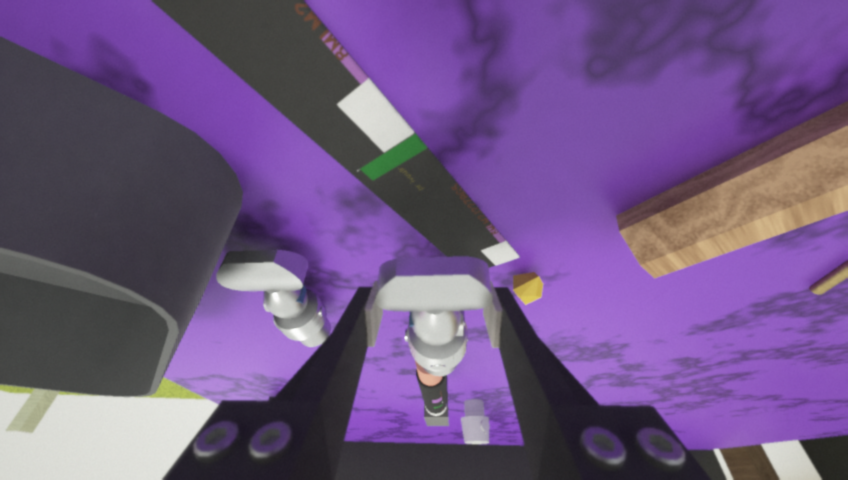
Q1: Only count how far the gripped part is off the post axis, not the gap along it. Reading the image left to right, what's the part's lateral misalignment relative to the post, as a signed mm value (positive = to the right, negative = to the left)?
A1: +5.6 mm

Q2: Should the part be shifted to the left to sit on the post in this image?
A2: Yes
